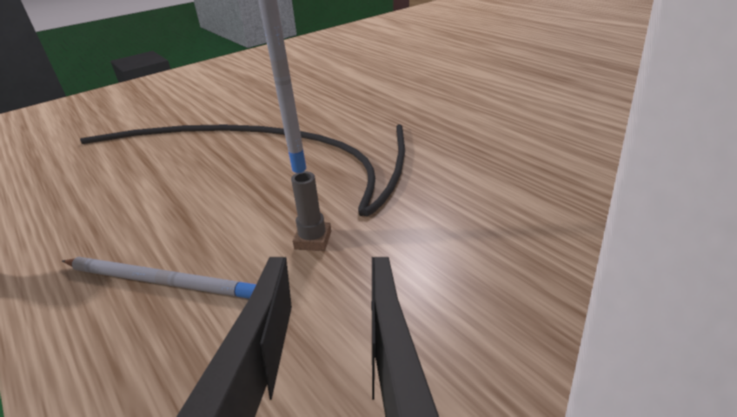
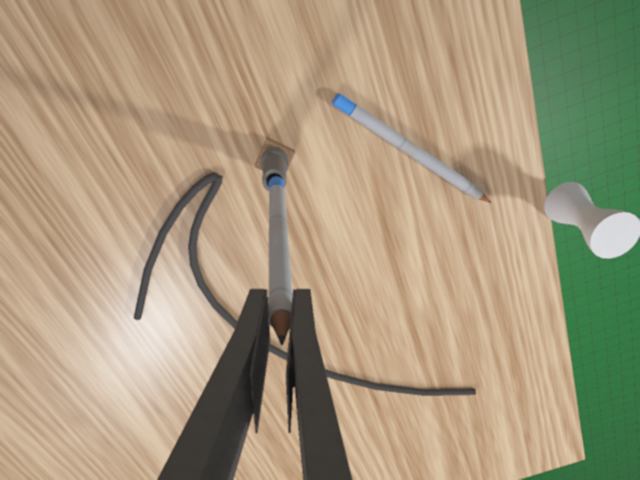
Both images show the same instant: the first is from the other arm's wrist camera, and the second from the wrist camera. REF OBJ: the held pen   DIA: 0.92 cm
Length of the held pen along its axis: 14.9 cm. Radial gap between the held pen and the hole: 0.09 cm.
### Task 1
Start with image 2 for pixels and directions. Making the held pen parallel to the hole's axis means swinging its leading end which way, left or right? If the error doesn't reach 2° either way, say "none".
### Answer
none
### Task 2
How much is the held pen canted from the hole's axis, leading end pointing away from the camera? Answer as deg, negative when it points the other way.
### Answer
-0.9
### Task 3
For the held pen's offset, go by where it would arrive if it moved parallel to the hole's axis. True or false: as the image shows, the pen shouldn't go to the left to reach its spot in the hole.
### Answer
False
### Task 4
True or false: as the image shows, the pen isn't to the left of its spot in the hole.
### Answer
True
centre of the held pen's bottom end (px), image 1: [299, 170]
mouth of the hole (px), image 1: [302, 177]
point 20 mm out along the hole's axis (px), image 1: [298, 150]
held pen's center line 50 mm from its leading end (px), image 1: [285, 94]
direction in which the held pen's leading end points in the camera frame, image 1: [0.07, 0.81, 0.58]
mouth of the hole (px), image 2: [274, 181]
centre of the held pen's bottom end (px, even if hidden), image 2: [276, 183]
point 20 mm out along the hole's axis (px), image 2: [273, 192]
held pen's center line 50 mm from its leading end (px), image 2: [277, 217]
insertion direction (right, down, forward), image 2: [-0.08, -0.45, 0.89]
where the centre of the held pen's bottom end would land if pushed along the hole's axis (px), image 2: [276, 179]
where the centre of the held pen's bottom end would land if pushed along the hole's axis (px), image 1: [300, 178]
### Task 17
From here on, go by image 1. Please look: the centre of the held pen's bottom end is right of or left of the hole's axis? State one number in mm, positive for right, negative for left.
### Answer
-1.4
